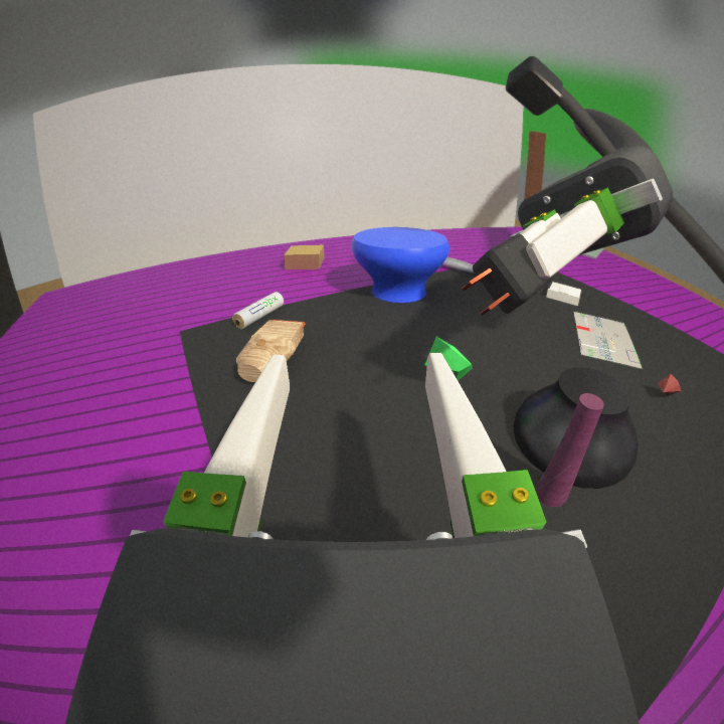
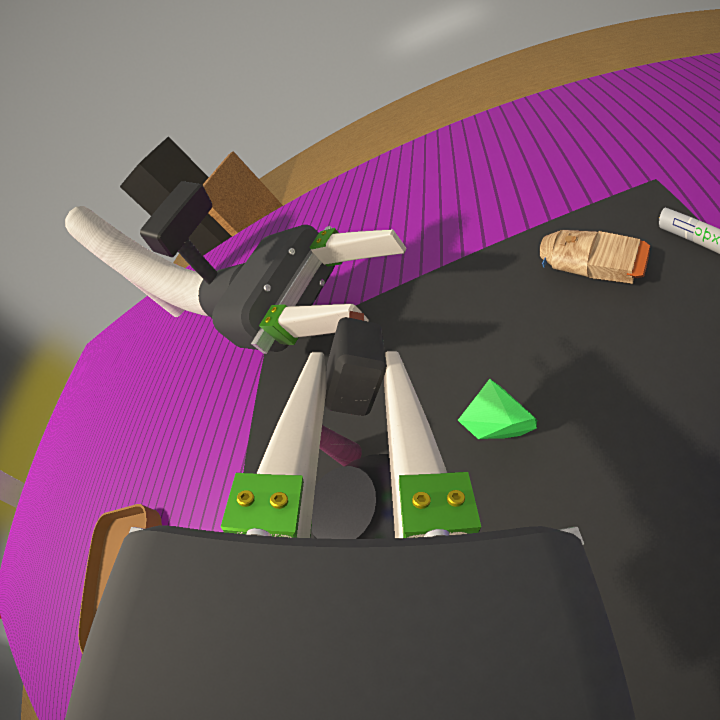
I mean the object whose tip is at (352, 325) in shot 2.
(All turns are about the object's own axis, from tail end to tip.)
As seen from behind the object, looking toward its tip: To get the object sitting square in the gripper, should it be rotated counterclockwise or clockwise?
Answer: Counterclockwise

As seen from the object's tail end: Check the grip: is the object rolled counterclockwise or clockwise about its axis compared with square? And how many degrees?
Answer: 16° clockwise

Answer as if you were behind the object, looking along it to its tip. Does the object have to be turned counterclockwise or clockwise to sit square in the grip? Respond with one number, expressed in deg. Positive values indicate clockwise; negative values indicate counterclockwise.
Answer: -16

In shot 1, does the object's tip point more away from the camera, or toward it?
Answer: Toward
